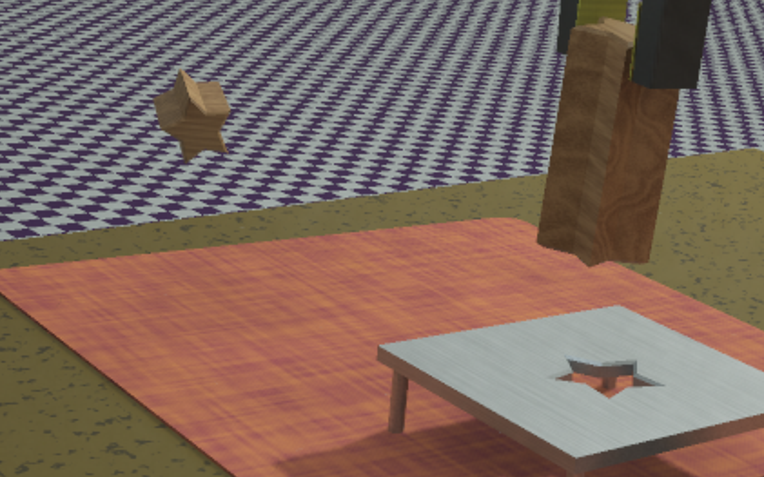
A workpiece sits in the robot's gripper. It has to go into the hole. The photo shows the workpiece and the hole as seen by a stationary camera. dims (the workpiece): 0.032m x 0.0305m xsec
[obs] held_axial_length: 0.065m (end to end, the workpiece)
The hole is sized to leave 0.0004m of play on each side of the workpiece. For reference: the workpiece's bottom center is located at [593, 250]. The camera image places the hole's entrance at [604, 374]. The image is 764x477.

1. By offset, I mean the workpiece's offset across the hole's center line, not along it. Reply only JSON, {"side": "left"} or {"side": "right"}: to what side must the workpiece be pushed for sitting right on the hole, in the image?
{"side": "right"}
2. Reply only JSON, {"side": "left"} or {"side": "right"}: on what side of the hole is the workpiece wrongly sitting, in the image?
{"side": "left"}
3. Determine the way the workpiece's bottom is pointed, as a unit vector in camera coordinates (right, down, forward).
[-0.17, 0.95, 0.26]
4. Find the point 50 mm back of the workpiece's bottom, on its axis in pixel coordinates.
[622, 82]
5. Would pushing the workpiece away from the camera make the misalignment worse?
No
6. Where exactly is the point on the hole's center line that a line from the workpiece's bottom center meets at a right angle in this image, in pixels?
[621, 230]
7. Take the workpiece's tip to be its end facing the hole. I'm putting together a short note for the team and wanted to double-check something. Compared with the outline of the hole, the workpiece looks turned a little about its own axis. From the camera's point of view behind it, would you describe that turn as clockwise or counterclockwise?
Clockwise
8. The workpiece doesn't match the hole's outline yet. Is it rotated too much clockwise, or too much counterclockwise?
It's rotated too much clockwise.
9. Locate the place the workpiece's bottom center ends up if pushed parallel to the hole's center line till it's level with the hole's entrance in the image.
[575, 401]
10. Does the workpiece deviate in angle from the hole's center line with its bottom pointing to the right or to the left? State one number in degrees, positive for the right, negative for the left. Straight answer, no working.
-3.2
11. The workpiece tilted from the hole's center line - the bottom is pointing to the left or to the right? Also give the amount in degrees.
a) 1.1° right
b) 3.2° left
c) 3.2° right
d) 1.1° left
b
